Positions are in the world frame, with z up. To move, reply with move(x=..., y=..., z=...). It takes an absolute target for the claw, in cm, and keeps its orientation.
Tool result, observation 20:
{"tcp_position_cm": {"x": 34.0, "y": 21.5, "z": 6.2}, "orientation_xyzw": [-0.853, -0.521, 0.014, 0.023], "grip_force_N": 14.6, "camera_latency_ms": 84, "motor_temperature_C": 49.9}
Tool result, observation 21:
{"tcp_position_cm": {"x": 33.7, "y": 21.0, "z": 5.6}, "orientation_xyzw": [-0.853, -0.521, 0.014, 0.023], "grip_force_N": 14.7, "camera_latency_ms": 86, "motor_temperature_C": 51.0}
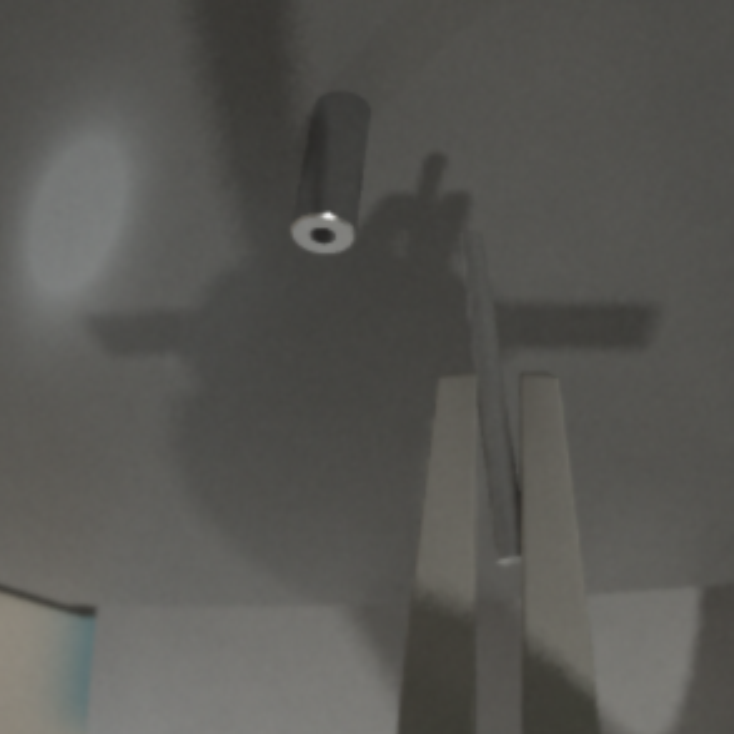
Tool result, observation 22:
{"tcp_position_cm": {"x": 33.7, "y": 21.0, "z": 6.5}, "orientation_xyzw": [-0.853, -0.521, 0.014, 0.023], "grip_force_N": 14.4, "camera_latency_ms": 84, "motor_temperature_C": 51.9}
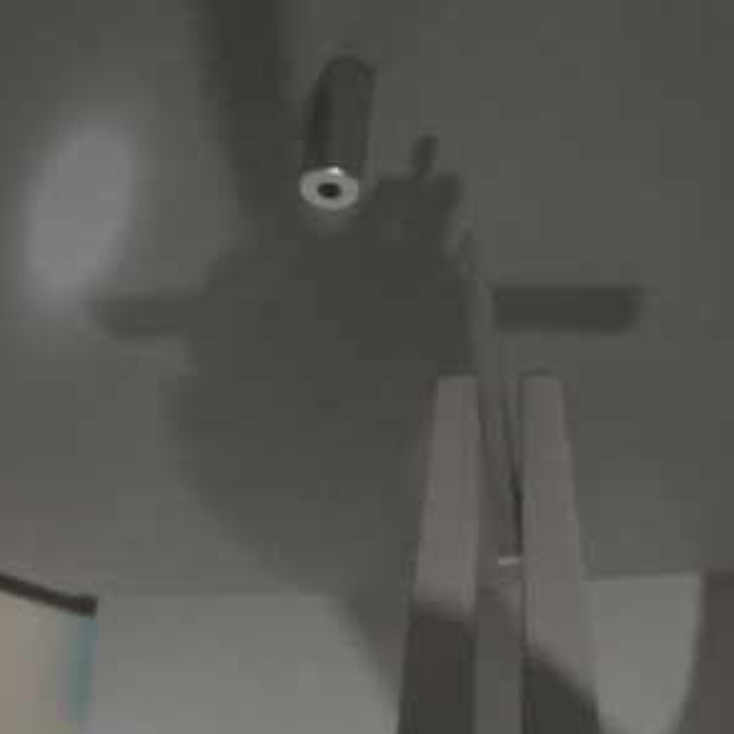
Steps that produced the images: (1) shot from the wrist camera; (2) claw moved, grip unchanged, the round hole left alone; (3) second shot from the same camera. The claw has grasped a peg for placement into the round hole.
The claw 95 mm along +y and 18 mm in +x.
move(x=35.5, y=30.5, z=6.5)
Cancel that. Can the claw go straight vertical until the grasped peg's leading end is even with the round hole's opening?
move(x=33.7, y=21.0, z=5.3)
